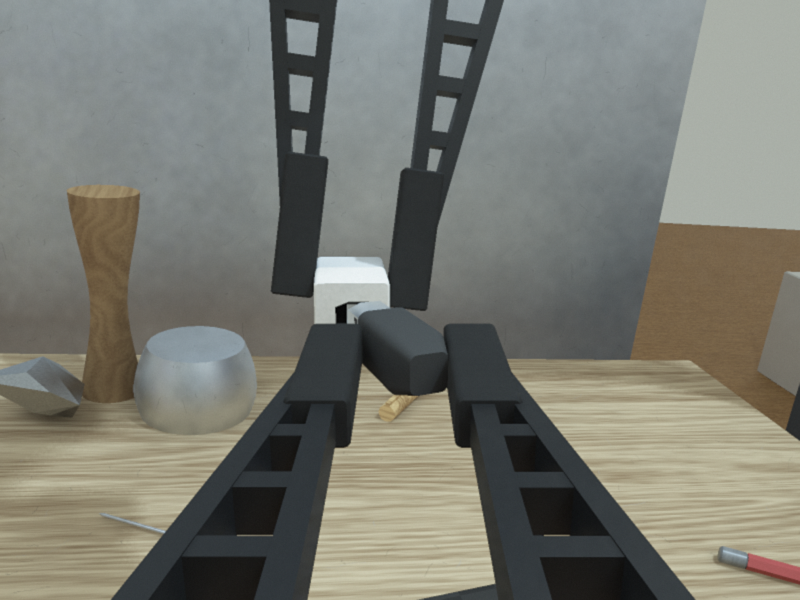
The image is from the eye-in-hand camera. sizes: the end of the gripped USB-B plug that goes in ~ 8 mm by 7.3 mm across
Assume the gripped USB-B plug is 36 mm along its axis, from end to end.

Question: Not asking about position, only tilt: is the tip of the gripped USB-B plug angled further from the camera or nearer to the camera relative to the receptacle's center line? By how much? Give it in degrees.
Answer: 0°
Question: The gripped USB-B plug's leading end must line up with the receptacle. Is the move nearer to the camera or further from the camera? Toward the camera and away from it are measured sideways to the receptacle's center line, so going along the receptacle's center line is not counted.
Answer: Further
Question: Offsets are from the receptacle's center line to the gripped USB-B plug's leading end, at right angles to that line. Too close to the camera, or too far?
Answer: Too close.
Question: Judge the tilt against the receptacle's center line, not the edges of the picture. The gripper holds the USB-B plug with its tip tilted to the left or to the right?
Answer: The tip is tilted to the left.
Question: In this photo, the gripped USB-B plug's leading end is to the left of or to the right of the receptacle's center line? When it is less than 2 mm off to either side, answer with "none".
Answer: Right
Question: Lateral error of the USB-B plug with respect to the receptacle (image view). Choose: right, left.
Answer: Right
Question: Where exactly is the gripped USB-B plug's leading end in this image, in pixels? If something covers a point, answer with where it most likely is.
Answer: (363, 319)
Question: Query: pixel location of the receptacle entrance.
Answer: (352, 318)
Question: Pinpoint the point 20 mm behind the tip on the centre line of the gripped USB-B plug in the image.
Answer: (396, 347)
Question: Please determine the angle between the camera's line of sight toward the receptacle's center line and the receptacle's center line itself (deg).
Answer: 18°
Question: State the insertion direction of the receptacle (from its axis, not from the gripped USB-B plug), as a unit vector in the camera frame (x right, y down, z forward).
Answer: [-0.09, -0.28, 0.95]
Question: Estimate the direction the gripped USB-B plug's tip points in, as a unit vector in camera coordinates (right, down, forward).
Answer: [-0.36, -0.23, 0.90]
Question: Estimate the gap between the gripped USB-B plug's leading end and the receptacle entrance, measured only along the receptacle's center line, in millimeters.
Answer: 7.0 mm
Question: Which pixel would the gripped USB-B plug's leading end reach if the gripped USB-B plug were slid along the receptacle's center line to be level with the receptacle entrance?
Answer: (362, 310)
